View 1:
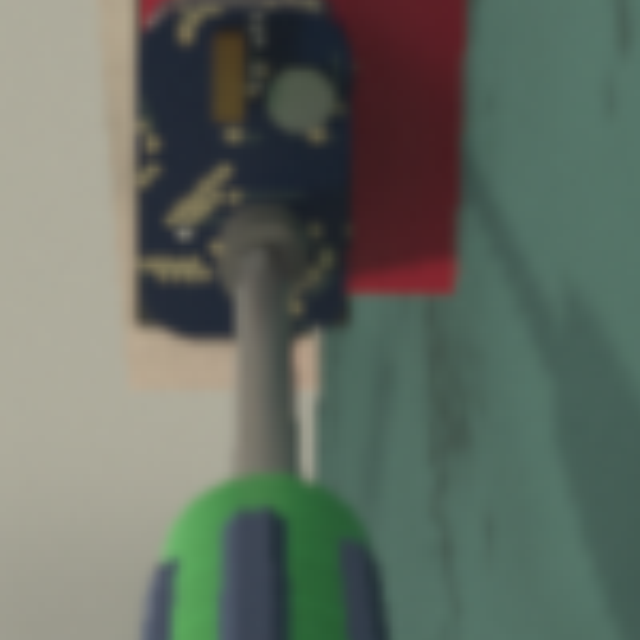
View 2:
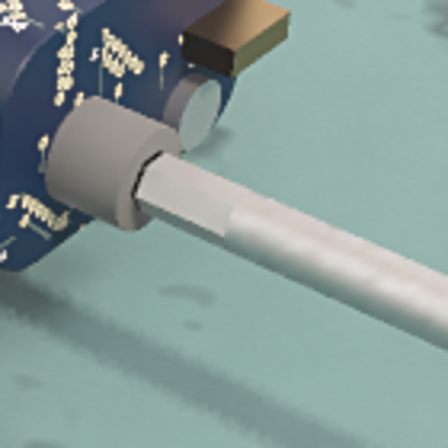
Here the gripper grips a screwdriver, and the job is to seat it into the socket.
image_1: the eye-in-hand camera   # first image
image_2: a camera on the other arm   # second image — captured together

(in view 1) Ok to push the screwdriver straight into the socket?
Yes. It's lined up and straight, so slide it straight in.
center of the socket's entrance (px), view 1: [263, 266]
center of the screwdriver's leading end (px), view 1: [263, 267]
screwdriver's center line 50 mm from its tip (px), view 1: [266, 446]
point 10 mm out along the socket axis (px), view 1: [263, 294]
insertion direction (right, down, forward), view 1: [0.00, -0.46, 0.89]
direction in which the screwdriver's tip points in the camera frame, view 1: [0.00, -0.45, 0.89]
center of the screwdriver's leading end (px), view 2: [150, 181]
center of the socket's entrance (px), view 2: [149, 180]
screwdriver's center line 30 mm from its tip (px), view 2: [438, 309]
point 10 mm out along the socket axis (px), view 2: [240, 221]
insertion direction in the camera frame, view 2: [-0.76, -0.39, 0.52]
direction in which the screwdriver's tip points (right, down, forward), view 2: [-0.77, -0.39, 0.52]
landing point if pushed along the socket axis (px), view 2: [149, 180]
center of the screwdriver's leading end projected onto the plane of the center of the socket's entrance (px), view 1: [263, 266]
